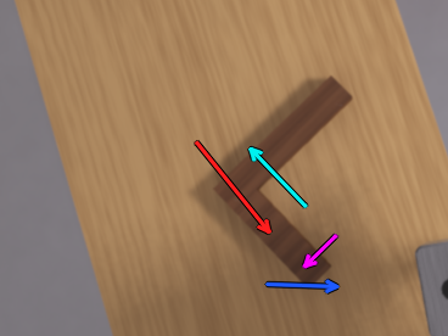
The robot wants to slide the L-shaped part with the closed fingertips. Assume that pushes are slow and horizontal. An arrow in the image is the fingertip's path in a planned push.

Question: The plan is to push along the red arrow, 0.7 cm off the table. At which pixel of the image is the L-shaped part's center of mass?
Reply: (283, 180)

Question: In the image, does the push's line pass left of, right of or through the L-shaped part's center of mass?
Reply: Left of it

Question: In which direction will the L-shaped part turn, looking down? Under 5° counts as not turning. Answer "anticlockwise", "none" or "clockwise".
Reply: anticlockwise
